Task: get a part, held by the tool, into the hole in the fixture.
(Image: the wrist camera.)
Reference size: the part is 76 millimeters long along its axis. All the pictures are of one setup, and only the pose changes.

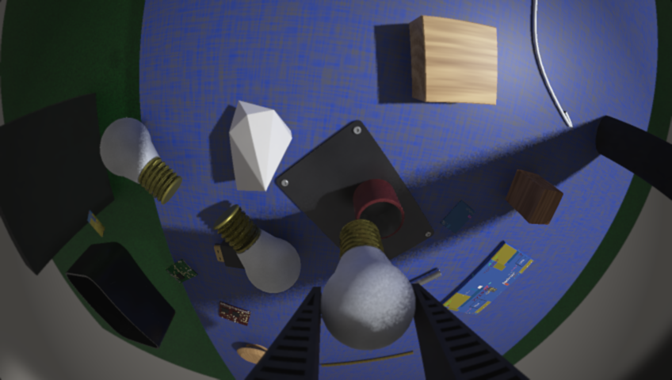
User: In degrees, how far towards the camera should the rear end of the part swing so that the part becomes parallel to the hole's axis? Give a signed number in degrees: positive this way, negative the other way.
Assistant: 0

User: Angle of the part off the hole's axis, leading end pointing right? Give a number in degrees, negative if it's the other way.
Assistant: 0

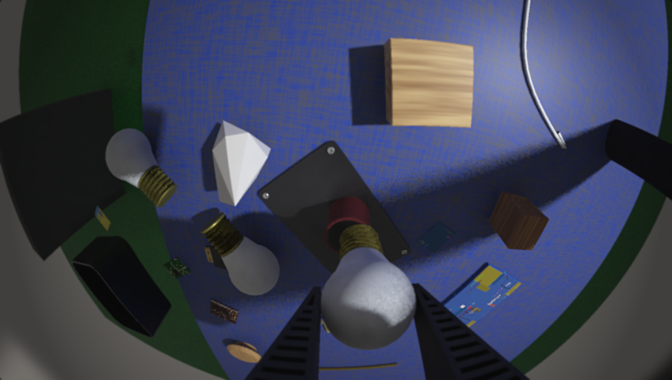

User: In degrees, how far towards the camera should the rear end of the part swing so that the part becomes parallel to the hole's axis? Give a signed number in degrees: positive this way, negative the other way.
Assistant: -4

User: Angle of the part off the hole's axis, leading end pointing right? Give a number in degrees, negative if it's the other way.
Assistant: -4

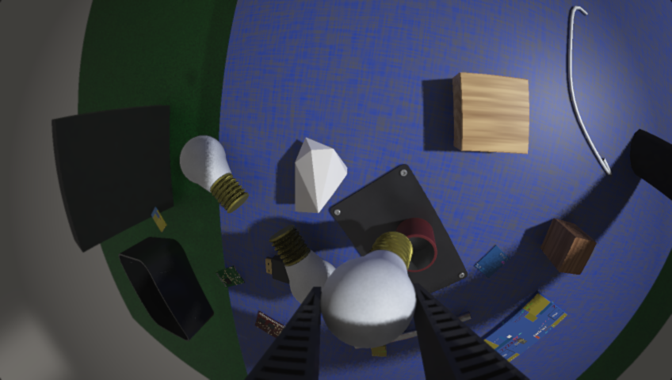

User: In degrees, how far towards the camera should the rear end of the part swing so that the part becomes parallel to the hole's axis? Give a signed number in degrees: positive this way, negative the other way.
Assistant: -1

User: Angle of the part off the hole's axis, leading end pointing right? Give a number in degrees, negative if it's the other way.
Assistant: 9

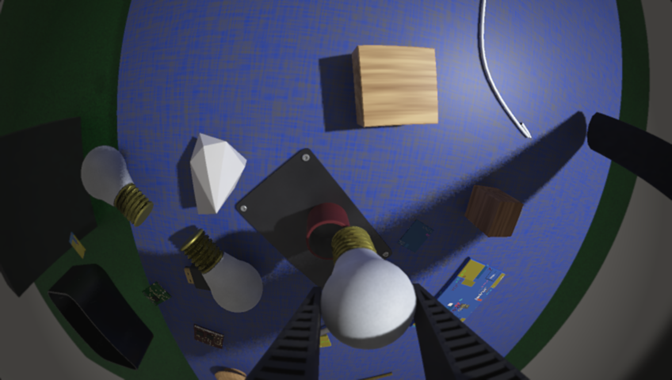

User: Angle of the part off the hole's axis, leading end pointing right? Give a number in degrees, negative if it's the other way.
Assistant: -1

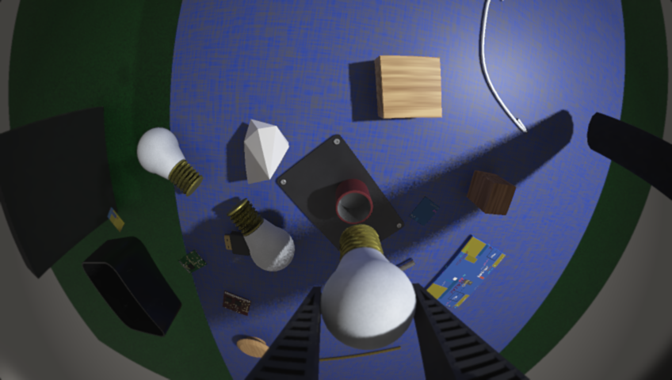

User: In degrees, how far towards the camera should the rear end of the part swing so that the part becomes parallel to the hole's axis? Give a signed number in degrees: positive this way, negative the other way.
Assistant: 0

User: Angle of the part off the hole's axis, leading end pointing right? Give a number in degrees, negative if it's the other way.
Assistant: 0

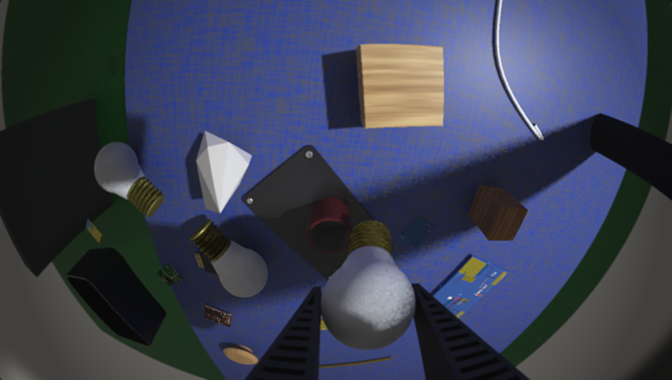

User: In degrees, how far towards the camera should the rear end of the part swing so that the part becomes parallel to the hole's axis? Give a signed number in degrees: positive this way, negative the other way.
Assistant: -1

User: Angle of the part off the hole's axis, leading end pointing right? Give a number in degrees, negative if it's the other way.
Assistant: 8

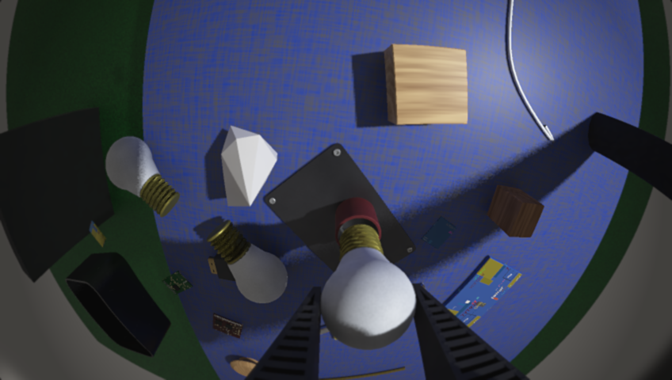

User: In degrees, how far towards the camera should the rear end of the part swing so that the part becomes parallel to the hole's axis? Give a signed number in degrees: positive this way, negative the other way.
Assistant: 0

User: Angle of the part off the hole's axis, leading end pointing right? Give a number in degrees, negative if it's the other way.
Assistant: 0

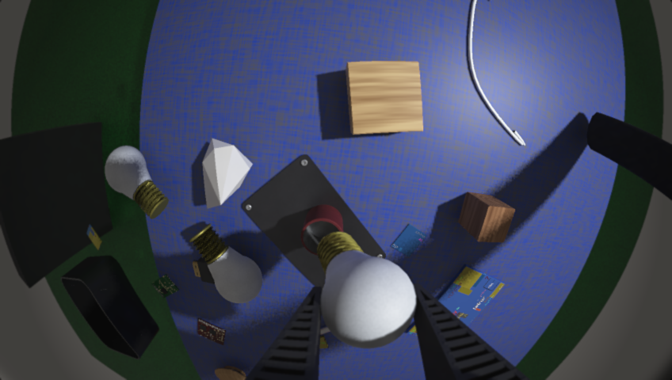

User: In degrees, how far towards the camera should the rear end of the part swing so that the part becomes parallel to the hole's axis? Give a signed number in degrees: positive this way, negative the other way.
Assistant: -2

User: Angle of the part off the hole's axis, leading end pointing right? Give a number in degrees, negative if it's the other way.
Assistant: -16
